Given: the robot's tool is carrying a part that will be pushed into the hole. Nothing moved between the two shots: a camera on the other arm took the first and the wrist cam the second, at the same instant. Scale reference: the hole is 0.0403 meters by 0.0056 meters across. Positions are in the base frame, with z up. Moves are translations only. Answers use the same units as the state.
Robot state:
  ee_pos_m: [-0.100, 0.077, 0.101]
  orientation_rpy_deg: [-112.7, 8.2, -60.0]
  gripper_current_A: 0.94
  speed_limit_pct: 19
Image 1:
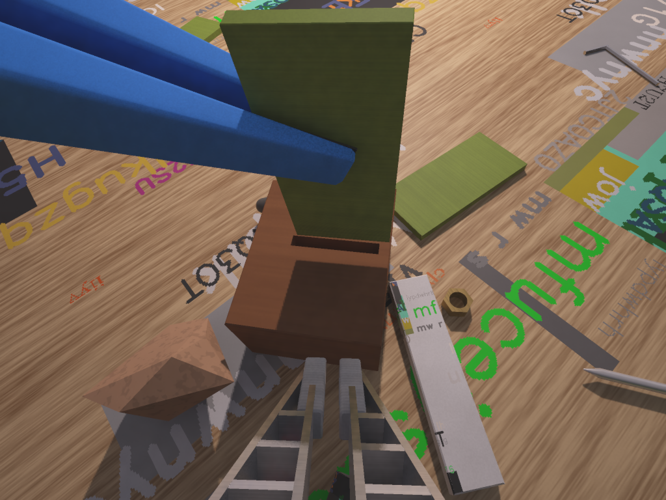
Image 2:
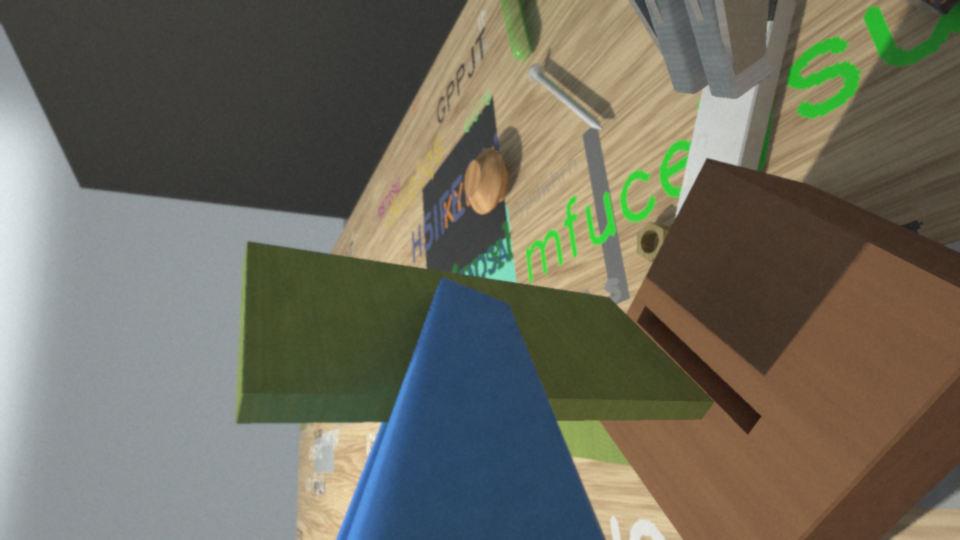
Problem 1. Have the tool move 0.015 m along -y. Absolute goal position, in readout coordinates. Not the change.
[-0.100, 0.062, 0.101]
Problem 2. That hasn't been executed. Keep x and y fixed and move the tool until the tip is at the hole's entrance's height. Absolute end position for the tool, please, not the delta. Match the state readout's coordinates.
[-0.100, 0.077, 0.092]
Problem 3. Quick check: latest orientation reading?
[-112.7, 8.2, -60.0]
